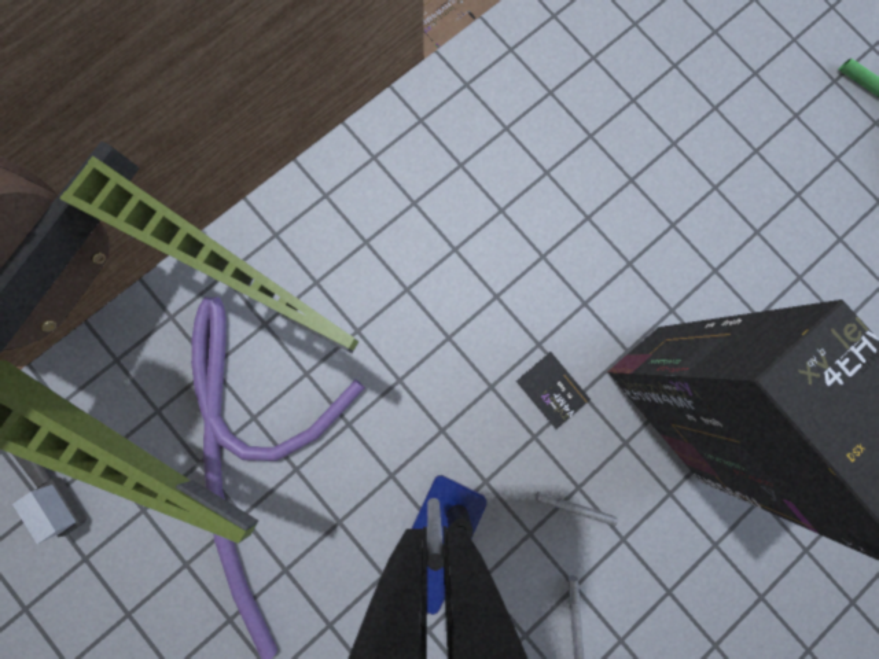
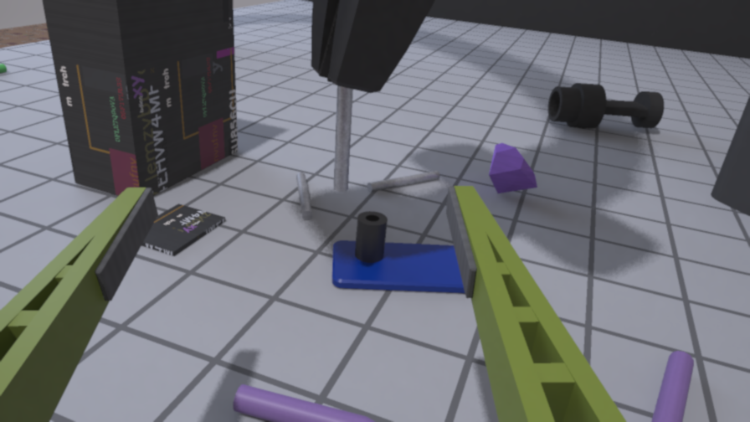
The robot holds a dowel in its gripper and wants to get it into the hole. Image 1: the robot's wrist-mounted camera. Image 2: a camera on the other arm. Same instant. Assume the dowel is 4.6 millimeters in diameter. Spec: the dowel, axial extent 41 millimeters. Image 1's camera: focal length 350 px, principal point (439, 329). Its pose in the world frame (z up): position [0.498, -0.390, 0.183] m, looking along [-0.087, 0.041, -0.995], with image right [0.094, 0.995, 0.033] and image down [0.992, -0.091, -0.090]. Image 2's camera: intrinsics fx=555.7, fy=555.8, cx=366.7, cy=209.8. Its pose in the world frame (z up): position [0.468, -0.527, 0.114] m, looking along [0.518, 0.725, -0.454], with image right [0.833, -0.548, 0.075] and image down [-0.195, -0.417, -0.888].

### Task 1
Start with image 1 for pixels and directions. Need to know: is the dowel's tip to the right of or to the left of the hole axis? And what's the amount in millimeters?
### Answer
9.8 mm left
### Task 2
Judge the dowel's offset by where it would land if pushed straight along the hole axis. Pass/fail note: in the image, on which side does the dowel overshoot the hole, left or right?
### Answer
Left
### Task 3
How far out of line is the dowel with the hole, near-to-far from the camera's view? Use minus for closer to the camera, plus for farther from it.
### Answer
-21.5 mm
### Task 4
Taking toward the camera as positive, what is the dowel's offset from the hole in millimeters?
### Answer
21.5 mm
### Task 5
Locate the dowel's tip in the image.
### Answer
(433, 504)
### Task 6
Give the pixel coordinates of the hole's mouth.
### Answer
(460, 531)
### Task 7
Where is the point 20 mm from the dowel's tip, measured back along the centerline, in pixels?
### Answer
(434, 527)
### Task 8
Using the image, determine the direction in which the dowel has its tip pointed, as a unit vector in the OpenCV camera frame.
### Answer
[-0.03, 0.11, 0.99]
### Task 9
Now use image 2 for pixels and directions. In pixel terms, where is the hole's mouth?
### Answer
(372, 218)
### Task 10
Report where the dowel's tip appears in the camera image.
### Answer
(340, 188)
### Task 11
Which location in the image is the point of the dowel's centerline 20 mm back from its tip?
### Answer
(343, 127)
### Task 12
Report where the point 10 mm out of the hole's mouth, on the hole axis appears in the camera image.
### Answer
(374, 193)
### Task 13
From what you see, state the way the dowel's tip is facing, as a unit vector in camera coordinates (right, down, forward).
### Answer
[-0.06, 0.88, 0.46]
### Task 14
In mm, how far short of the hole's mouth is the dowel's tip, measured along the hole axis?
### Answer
20.6 mm
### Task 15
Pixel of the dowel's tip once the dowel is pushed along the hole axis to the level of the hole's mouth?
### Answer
(337, 244)
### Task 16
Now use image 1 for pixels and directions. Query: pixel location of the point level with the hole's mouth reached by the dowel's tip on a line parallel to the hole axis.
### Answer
(432, 485)
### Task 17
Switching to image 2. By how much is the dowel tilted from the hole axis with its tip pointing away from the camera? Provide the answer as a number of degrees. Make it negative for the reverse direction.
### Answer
1
